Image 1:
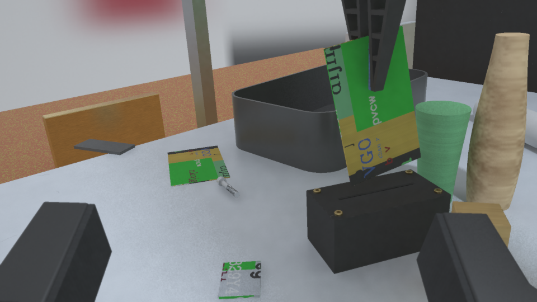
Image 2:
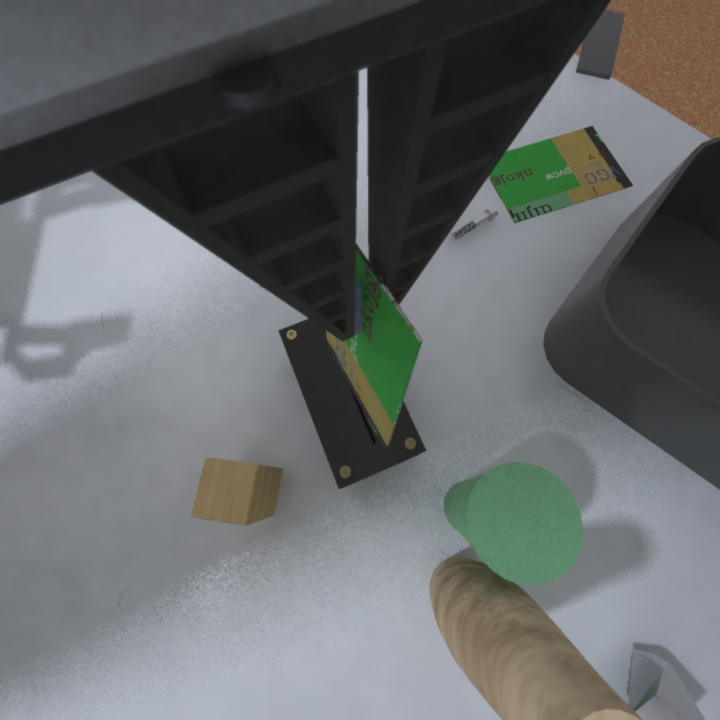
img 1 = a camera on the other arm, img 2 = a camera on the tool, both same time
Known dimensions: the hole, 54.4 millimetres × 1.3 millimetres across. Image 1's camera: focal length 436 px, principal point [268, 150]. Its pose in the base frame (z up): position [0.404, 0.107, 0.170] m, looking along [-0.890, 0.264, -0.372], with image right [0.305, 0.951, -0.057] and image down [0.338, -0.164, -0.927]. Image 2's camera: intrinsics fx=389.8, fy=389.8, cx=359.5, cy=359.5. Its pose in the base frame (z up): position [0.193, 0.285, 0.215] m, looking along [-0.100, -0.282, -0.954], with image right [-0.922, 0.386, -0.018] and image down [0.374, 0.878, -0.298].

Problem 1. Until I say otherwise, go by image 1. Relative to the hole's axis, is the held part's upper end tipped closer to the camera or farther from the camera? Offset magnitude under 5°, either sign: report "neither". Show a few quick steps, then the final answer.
If it were straight, the held part would be seen about 65° from end-on
It's seen about 66° from end-on
Its upper end leans 66 - 65 = 1° farther from the camera, so its tip points closer to the camera
So: neither
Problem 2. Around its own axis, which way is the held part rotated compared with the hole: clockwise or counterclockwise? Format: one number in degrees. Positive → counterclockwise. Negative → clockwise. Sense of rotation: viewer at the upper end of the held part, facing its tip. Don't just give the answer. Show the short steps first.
Across its tip, its midline runs from [353, 185] to [418, 158]
Matched to the hole, that would run from [351, 184] to [421, 158]
So it's rolled about 5° counterclockwise
So: 5
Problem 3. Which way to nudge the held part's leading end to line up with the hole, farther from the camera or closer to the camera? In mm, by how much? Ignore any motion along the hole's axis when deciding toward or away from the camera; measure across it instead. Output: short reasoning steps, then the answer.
Image 1: tip at [386, 171], hole at [377, 190]
Image 2: tip at [355, 395], hole at [351, 388]
Let g be the gap along the axis, d the offset away from image 1's camera, and s the offset to the right in image 1
s ≈ 5.3 mm
In image 1 it looks 12.8 mm out along the axis: 0.89 g + 0.46 d = 12.8
In image 2 it looks 1.1 mm across the axis (right is positive): 0.94 d - 0.33 s = 1.1
Solving: g = 12.8 mm, d = 3.0 mm
So: 3.0 mm closer
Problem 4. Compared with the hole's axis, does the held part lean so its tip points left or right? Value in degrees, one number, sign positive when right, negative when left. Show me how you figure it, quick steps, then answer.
Tip at [386, 171]
50 mm back along its center line: [374, 96]
If it were straight, that would be at [390, 95]
The difference has a component of 16.4 px left
At about 1.72 px/mm, that's 16.4 / 1.72 = 9.5 mm
Its upper end leans asin(9.5 / 50) = 11° that way, so its tip points right
So: 11
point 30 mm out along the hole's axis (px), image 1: [379, 147]
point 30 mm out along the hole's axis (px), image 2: [349, 371]
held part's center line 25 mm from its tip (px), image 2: [356, 368]
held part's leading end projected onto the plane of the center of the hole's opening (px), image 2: [356, 400]
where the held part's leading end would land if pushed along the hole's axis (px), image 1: [385, 189]
